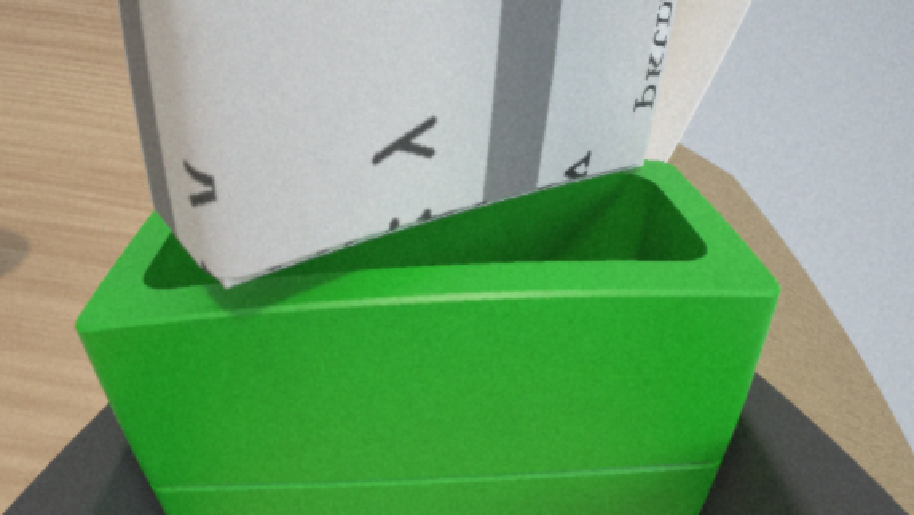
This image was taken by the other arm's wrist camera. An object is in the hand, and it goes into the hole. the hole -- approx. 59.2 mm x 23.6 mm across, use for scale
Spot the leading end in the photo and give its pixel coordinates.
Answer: [423, 172]

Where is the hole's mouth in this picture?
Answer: [421, 213]

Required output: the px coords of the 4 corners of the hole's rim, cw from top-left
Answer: [192, 199], [647, 173], [720, 262], [131, 294]

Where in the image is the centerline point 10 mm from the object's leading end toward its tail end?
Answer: [427, 87]

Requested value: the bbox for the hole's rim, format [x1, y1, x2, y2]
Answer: [131, 173, 720, 294]

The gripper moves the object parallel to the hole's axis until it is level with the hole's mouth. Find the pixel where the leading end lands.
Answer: [425, 200]

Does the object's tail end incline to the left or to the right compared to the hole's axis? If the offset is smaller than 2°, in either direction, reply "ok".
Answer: right

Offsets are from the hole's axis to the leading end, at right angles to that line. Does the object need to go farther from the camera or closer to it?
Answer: Closer to the camera, by 3.7 mm.

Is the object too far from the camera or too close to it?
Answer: Too far from the camera, by 3.7 mm.

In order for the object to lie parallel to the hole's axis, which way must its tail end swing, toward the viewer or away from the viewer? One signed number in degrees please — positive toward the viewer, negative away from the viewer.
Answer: -3

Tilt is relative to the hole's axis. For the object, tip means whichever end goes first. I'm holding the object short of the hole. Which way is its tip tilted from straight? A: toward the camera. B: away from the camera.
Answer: B

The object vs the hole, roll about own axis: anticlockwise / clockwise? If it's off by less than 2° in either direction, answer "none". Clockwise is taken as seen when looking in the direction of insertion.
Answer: anticlockwise
